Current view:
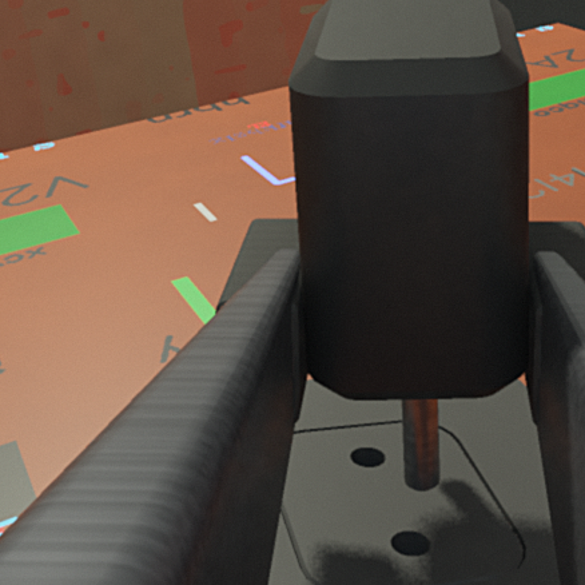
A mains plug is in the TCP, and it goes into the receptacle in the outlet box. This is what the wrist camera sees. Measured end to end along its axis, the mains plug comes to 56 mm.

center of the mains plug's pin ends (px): (422, 436)
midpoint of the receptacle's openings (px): (388, 497)
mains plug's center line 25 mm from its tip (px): (417, 263)
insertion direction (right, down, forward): [-0.09, 0.97, 0.24]
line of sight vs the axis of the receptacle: 55.7°
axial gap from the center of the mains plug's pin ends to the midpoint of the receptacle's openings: 8.6 mm
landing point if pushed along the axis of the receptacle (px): (416, 494)
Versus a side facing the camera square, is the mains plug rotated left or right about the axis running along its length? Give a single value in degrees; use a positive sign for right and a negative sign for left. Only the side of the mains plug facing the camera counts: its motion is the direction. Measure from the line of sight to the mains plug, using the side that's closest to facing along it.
-1.1
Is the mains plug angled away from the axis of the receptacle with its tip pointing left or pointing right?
right
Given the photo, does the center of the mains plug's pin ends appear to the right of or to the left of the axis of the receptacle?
right
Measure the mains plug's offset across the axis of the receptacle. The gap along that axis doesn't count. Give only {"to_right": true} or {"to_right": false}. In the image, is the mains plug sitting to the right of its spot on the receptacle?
{"to_right": true}
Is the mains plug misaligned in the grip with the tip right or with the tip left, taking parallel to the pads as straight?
right
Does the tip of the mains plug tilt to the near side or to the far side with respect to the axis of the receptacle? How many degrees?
3.8° to the far side
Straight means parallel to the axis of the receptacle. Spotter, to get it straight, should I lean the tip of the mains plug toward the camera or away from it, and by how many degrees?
Toward the camera, 3.8°
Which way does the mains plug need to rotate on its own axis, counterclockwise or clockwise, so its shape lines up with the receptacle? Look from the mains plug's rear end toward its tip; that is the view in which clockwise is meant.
counterclockwise
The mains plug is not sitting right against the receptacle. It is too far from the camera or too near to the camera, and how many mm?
Too far from the camera, by 1.4 mm.
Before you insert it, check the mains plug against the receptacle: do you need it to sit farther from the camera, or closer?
Closer
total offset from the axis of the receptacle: 4.0 mm
